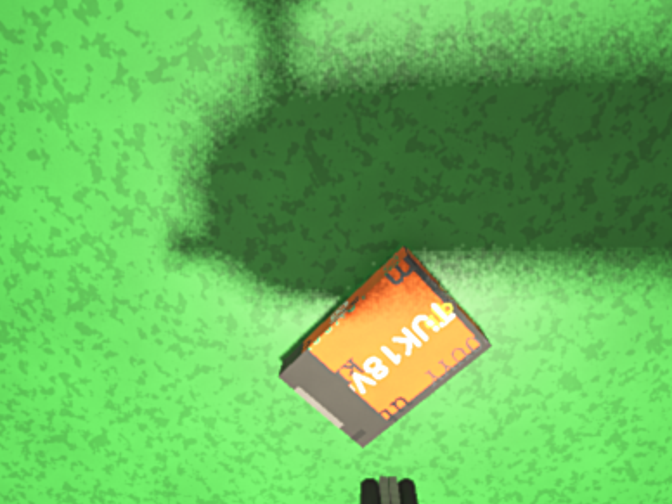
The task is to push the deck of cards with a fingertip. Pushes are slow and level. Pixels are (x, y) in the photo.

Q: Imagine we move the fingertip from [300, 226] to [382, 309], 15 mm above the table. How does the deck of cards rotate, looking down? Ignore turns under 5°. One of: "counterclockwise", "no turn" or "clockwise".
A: clockwise
